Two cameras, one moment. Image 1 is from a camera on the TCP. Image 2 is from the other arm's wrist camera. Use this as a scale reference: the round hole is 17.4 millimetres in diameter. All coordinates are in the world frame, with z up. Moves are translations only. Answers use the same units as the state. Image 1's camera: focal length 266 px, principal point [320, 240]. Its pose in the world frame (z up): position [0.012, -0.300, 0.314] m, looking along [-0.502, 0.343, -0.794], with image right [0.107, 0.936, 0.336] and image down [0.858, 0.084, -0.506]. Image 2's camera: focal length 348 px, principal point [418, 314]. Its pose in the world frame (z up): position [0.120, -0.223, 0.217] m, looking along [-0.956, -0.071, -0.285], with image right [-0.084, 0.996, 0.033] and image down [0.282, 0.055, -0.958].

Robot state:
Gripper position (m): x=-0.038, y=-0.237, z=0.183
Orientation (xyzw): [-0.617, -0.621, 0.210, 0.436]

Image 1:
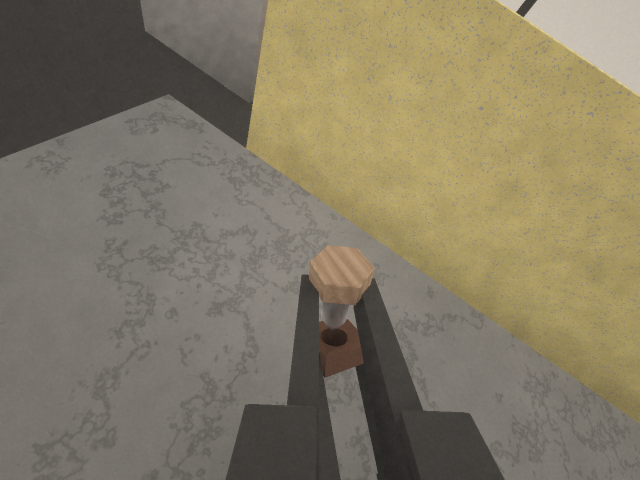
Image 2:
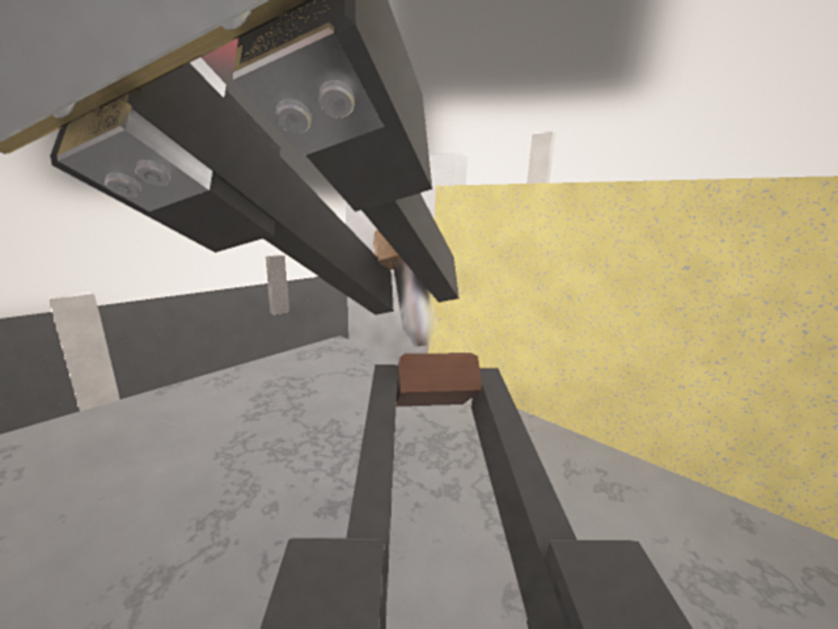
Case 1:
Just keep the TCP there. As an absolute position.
x=-0.038, y=-0.237, z=0.183
